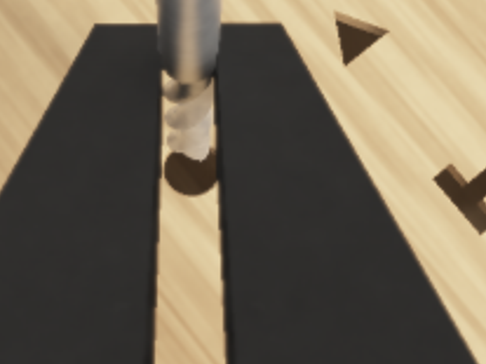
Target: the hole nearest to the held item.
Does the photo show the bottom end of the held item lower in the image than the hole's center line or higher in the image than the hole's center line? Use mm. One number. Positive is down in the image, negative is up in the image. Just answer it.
-1
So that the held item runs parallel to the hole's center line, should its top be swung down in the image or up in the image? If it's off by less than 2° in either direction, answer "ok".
ok
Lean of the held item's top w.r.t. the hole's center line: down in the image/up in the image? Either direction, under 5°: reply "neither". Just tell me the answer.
neither
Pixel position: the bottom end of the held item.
(188, 144)
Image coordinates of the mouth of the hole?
(191, 166)
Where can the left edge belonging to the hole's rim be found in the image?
(162, 166)
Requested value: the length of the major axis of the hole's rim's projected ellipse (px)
58 px
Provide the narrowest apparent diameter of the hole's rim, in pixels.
57 px
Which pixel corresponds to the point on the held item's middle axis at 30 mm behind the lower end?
(188, 54)
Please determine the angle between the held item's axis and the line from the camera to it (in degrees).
11°
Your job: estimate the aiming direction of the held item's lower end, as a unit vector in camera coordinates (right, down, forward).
[0.00, 0.27, 0.96]
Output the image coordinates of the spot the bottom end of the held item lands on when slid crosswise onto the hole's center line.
(191, 151)
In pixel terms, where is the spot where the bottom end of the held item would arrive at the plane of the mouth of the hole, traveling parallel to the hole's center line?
(188, 160)
